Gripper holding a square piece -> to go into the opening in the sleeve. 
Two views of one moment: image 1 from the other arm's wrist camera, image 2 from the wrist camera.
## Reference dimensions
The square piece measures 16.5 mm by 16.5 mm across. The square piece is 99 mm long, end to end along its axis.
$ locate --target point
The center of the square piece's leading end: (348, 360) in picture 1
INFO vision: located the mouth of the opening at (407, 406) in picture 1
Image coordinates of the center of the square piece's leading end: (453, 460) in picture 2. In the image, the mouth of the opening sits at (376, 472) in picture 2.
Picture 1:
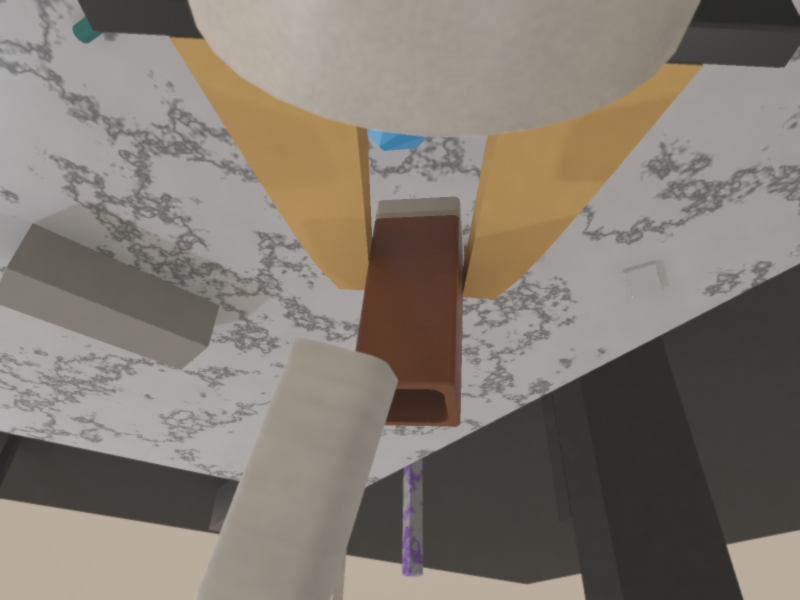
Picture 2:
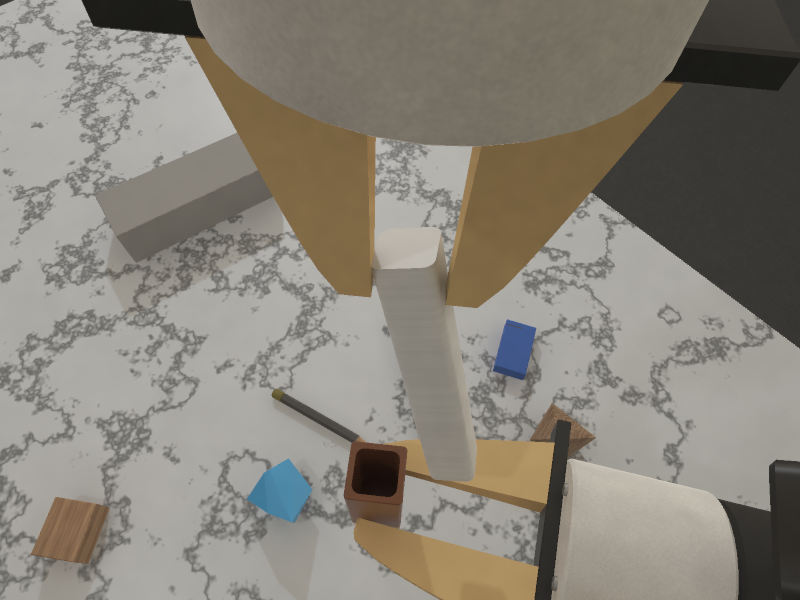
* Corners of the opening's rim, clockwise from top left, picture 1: (362, 388), (443, 389), (449, 423), (376, 421)
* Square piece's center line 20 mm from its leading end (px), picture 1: (308, 476)
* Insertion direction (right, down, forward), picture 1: [0.08, -0.81, 0.58]
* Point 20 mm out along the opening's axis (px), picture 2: (374, 456)
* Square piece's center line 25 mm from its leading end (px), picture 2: (444, 420)
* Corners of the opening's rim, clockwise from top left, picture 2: (356, 447), (400, 452), (396, 498), (350, 492)
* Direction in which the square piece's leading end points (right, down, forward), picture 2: [0.18, 0.73, 0.66]
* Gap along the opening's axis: 4.5 mm
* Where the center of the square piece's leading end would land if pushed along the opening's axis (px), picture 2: (452, 463)
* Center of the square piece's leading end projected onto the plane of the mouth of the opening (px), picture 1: (351, 338)
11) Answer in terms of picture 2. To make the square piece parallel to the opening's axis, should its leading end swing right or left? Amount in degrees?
14 deg left
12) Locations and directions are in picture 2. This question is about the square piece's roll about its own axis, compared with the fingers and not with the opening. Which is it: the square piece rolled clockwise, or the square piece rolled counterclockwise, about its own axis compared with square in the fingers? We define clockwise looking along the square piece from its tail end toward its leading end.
Clockwise
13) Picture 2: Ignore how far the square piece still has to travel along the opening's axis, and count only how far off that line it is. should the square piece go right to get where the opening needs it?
no
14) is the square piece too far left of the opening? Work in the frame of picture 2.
no
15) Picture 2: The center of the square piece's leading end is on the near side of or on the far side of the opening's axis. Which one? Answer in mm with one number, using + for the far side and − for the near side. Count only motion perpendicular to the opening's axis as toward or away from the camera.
7.5
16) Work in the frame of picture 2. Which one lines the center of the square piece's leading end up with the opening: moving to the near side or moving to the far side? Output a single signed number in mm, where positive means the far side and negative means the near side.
-7.5
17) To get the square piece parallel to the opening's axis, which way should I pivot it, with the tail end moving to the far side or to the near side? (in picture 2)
Near side
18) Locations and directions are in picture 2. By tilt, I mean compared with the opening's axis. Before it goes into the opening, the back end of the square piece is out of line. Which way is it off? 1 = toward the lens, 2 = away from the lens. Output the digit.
2
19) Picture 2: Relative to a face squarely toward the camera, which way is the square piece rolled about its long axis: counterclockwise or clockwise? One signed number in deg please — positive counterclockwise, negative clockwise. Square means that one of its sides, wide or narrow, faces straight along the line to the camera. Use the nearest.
-17
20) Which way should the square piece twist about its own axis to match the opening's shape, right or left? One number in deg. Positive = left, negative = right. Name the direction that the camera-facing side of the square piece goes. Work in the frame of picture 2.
-3
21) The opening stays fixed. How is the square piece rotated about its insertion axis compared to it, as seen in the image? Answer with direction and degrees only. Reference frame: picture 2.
clockwise 3 degrees
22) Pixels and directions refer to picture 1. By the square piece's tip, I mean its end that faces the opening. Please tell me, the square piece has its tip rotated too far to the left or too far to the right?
Too far to the right.
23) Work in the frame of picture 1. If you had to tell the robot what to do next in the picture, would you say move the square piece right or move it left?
I'd say move it right.
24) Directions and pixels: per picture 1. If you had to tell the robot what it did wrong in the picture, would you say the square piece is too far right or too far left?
I'd say it's too far left.
